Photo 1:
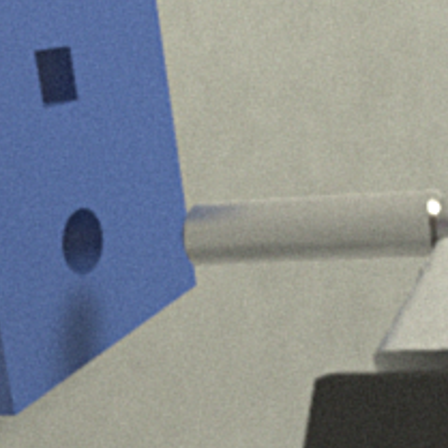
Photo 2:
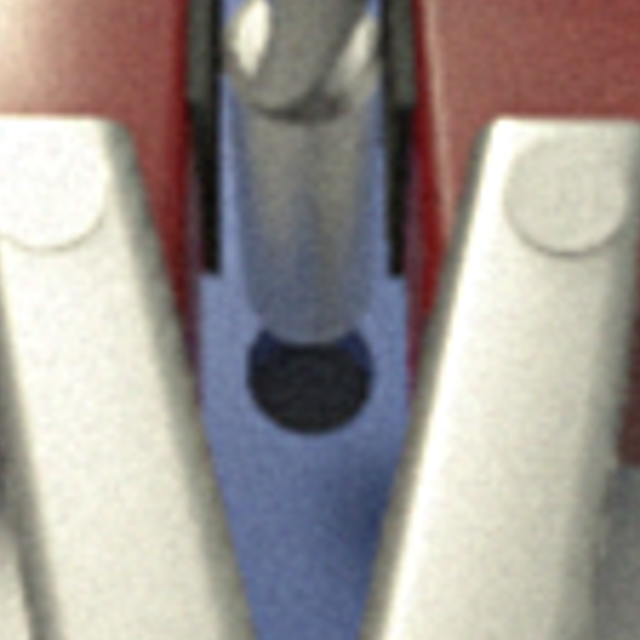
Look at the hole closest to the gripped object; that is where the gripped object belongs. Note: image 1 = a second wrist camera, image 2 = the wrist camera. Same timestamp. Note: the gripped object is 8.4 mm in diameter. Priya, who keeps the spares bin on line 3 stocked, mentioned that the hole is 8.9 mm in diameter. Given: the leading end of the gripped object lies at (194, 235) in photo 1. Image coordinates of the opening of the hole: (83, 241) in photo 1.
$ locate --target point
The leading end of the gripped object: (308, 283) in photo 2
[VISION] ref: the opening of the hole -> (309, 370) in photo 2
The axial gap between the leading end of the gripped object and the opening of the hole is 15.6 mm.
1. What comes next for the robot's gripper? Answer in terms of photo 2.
It's lined up and straight, so slide it straight in.
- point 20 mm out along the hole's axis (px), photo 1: (225, 235)
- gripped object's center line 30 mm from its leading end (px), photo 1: (417, 224)
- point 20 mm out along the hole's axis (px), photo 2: (309, 259)
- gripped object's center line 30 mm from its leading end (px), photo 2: (303, 72)
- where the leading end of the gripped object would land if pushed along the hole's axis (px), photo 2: (308, 368)
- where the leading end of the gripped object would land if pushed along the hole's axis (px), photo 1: (83, 240)
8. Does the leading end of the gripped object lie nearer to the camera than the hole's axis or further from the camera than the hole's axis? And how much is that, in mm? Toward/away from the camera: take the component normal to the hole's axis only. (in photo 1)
0.0 mm
